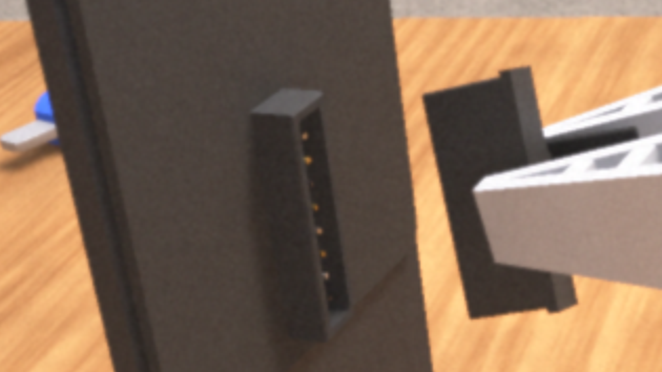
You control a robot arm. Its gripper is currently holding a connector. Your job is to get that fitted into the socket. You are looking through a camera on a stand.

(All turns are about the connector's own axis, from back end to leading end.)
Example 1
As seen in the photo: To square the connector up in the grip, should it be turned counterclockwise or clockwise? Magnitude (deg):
counterclockwise, 16°
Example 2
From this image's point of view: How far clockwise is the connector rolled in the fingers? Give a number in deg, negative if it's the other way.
16
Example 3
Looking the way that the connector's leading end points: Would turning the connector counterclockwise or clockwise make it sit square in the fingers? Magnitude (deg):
counterclockwise, 16°
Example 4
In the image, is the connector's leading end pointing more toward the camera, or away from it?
away
